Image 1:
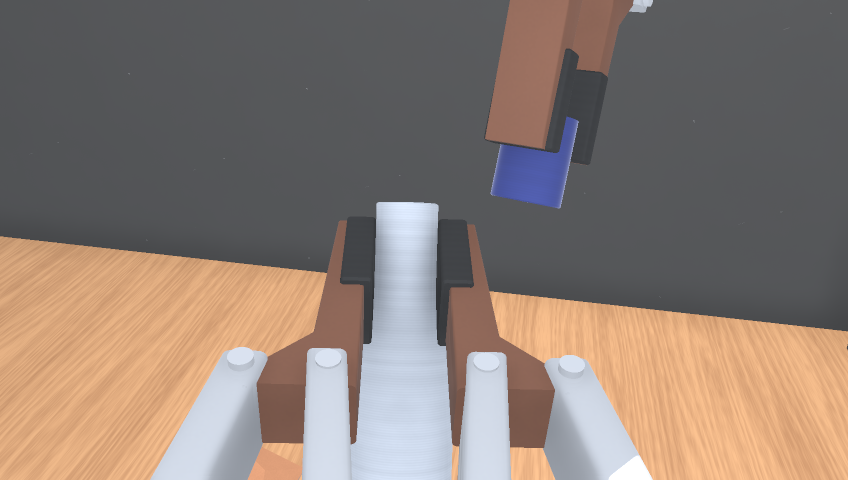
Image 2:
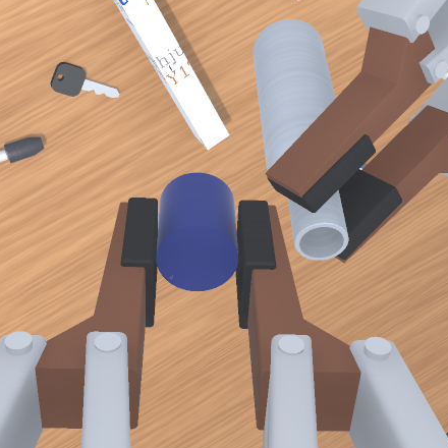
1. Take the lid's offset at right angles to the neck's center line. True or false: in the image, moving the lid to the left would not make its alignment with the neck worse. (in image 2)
False

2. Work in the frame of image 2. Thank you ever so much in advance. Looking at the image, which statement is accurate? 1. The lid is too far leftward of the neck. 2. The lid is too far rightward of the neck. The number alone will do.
1

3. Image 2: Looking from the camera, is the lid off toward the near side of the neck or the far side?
Near side

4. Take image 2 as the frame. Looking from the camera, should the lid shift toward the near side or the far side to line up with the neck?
Far side

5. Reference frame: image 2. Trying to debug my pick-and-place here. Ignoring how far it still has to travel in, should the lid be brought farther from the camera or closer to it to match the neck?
Farther

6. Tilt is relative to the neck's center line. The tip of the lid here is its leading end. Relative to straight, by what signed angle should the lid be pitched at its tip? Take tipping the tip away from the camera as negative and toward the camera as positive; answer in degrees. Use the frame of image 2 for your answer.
+10°

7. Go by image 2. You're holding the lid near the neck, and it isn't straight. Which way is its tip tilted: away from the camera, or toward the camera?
away

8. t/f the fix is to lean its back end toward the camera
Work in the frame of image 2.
false
